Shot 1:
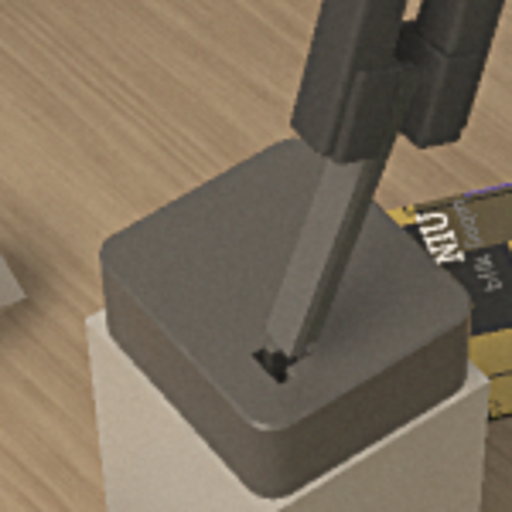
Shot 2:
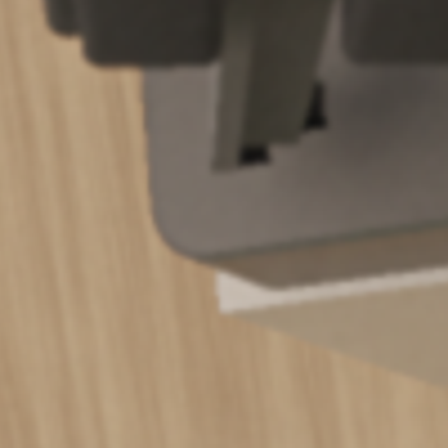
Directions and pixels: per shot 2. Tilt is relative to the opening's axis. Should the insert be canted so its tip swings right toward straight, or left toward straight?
Right
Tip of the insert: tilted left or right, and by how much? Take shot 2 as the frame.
Left by 21°
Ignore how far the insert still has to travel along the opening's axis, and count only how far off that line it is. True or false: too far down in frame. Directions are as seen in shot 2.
True
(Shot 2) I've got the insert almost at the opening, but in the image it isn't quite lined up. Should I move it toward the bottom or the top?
top
